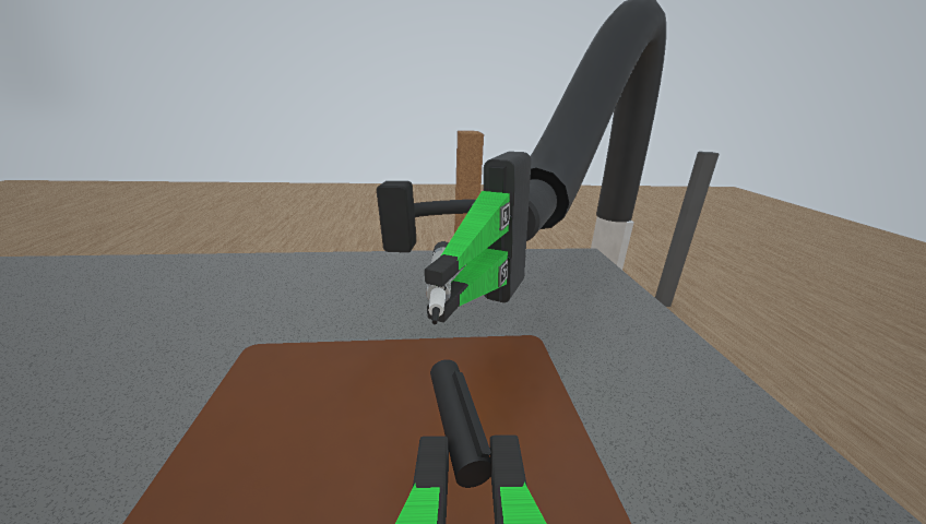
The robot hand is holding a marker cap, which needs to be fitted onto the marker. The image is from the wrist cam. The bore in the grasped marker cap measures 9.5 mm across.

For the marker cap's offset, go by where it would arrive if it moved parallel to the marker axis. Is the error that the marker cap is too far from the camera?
Yes
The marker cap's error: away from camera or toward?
Away from the camera.
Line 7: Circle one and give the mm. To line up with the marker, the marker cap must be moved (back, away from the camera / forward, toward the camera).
Forward, toward the camera, 4.0 mm
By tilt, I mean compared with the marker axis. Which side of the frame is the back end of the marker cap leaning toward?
Right
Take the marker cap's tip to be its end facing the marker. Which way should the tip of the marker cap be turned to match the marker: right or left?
Right
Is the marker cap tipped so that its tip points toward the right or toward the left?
Its tip points toward the left.
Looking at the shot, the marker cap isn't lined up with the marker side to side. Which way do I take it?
Left
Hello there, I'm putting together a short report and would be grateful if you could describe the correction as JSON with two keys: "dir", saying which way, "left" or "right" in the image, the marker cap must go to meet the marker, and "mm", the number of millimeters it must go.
{"dir": "left", "mm": 6.5}
